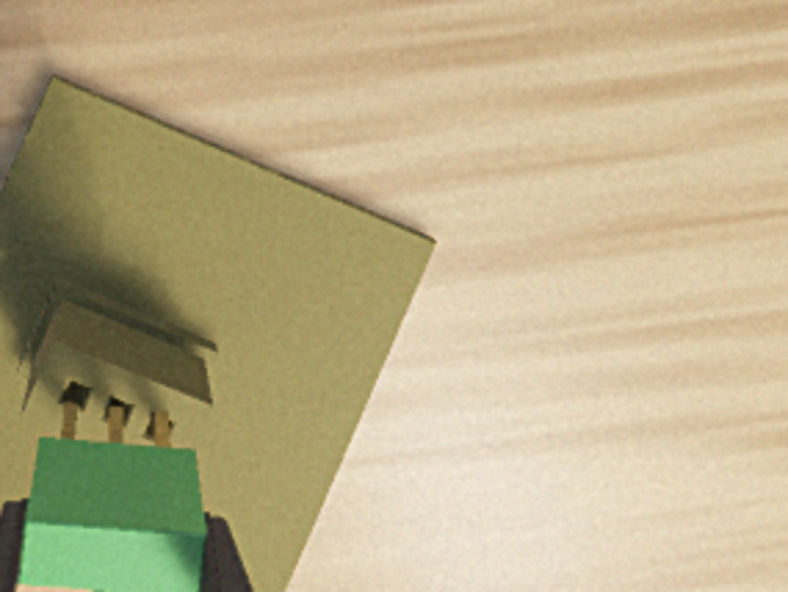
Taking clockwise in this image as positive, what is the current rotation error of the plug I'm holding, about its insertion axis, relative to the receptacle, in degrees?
-17°
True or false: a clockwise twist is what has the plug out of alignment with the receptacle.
False
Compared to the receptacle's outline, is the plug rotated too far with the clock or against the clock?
against
